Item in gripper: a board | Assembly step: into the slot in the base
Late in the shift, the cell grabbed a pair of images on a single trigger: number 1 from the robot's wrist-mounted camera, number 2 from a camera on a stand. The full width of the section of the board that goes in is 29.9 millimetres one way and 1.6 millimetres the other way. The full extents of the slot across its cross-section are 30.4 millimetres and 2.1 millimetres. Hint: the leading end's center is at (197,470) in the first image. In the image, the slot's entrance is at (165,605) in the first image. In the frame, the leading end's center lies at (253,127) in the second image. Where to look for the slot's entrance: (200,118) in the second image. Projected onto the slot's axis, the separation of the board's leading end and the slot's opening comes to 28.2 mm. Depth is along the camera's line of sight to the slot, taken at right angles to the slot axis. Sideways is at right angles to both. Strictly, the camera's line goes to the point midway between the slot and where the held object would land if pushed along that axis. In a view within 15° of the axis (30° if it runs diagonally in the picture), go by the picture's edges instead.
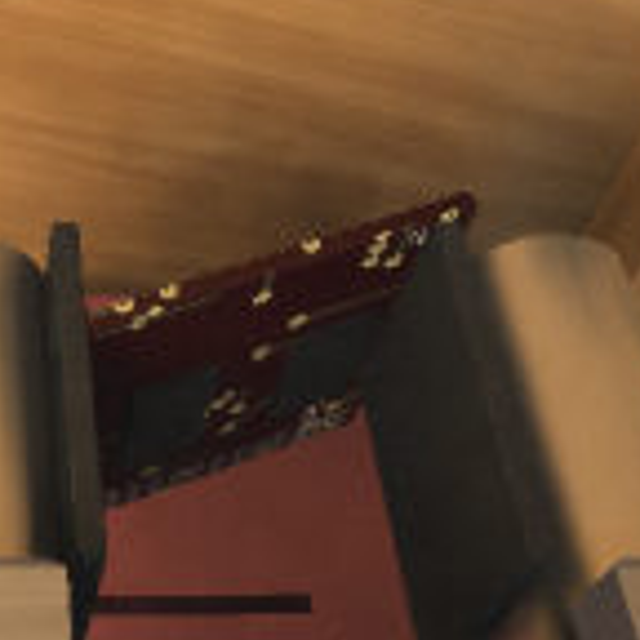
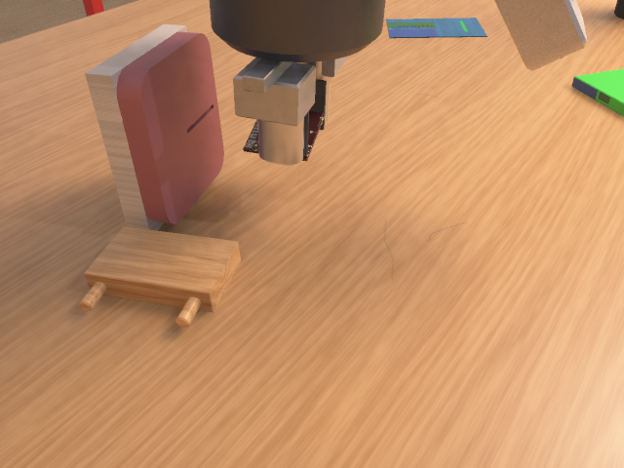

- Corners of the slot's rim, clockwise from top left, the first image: (19,596), (309,594), (312,613), (20,616)
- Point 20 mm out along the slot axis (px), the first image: (193,529)
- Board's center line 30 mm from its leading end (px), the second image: (310,135)
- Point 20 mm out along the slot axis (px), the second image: (237,122)
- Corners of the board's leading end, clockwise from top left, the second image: (263,104), (264,107), (243,151), (242,149)
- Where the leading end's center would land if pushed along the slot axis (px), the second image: (202,121)
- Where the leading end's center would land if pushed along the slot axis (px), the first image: (156,585)

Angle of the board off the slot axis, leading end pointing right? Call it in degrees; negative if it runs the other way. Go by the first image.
-2

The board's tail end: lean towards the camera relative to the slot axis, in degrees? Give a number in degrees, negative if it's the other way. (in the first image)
-2

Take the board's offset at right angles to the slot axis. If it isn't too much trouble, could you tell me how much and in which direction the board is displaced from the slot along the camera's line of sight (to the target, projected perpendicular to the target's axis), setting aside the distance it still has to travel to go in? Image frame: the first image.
1.7 mm away from the camera

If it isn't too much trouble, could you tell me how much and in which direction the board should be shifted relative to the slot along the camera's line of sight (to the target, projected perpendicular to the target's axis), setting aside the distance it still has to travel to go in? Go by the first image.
1.7 mm toward the camera

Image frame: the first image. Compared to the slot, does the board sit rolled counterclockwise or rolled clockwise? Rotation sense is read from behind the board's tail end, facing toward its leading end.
Counterclockwise

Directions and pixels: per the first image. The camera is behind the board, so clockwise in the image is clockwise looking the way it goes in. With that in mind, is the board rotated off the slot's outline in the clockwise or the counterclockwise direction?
It's rotated off in the counterclockwise direction.

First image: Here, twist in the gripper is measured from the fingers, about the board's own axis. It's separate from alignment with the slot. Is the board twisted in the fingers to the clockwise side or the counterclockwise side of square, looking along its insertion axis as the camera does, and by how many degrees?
the counterclockwise side, 21 degrees

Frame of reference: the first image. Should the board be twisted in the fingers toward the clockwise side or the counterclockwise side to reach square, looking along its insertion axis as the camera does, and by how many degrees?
the clockwise side, 21 degrees

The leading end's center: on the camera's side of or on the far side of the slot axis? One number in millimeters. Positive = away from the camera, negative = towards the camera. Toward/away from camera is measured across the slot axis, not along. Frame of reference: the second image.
1.6

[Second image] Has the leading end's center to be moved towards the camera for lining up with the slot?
Yes

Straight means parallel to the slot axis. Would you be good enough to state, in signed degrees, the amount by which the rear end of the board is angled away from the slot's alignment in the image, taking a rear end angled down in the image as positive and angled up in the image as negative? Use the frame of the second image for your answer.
+2°

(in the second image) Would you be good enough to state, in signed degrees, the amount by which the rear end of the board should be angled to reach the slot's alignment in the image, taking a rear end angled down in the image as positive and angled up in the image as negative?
-2°
